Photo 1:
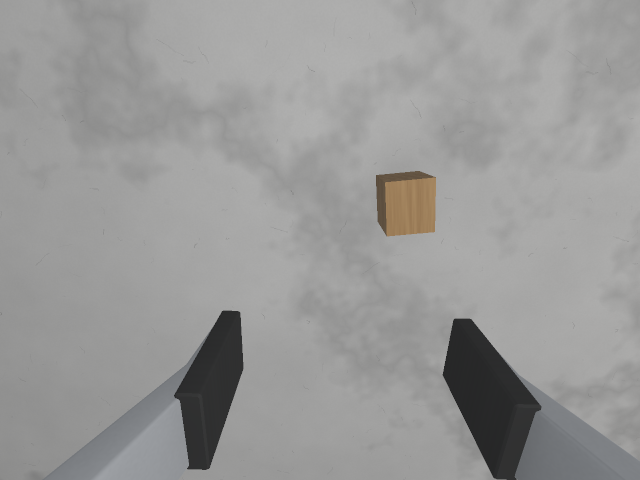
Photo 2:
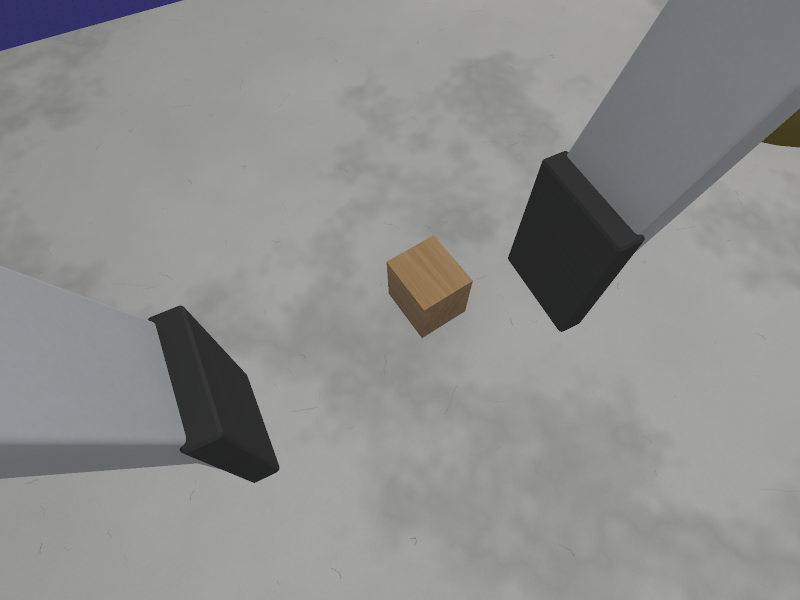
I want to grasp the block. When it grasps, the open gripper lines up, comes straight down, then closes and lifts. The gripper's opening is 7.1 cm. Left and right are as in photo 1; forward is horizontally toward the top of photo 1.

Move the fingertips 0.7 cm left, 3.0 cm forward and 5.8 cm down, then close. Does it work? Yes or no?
No

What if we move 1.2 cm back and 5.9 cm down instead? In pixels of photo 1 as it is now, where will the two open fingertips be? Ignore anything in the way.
(270, 291) and (403, 296)

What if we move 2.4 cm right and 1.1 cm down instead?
(312, 322) and (499, 328)

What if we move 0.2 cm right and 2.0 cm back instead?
(253, 387) and (446, 393)

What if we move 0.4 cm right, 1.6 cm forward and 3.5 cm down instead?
(268, 260) and (430, 265)
